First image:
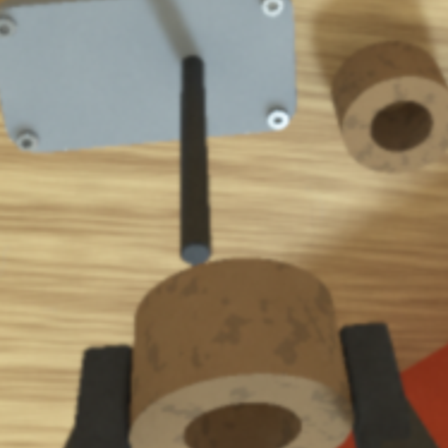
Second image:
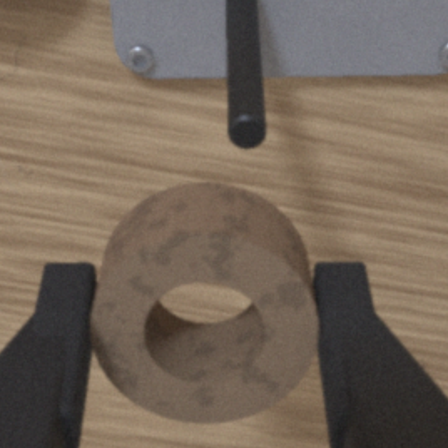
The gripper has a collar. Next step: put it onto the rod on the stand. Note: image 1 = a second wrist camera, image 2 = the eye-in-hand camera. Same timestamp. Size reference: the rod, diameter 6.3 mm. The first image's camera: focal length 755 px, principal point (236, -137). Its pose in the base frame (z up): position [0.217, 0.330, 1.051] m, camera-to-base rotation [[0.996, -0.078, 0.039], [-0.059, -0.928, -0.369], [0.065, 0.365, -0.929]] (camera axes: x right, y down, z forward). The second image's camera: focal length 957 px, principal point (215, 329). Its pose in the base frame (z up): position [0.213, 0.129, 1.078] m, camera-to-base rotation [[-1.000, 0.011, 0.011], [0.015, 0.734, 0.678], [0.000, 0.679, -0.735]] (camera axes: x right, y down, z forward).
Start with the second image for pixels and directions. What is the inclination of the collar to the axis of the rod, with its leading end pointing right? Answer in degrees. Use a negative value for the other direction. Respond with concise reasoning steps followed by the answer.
Leading end at (205, 276)
10 mm back along its center line: (204, 312)
If it were straight, that would be at (205, 321)
The difference has a component of 0.1 px left
At about 7.04 px/mm, that's 0.1 / 7.04 = 0.0 mm
Its back end leans asin(0.0 / 10) = 0° that way
=> 0
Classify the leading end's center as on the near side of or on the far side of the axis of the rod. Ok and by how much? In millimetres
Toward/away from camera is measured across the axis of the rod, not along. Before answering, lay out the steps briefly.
The second image: leading end at (205, 276), rod at (247, 134)
The first image: leading end at (234, 315), rod at (195, 255)
Let g be the gap along the axis, d the offset away from the second image's camera, and s the offset to the right in the second image
s ≈ -6.7 mm
In the second image it looks 20.6 mm out along the axis: 0.52 g + 0.85 d + 0.04 s = 20.6
In the first image it looks 8.6 mm out along the axis: 0.75 g - 0.66 d + 0.05 s = 8.6
Solving: g = 21.8 mm, d = 11.2 mm
=> far side, 11.2 mm
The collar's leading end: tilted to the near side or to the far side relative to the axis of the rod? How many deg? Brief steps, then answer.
Leading end at (205, 276)
10 mm back along its center line: (204, 312)
If it were straight, that would be at (205, 321)
The difference has a component of 8.5 px to the near side
At about 5.24 px/mm, that's 8.5 / 5.24 = 1.6 mm
Its back end leans asin(1.6 / 10) = 9° that way, so its leading end points to the far side
=> far side, 9 degrees
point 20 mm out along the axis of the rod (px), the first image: (197, 358)
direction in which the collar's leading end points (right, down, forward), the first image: [-0.08, -0.51, 0.86]
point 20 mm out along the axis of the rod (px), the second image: (250, 208)
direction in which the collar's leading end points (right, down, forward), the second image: [0.01, -0.55, 0.84]
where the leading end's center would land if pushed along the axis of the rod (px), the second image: (206, 193)
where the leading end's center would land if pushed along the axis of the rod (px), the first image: (227, 206)
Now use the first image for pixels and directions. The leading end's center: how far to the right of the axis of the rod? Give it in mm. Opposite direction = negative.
6.2
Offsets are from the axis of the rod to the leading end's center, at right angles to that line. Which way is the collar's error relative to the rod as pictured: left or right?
Right
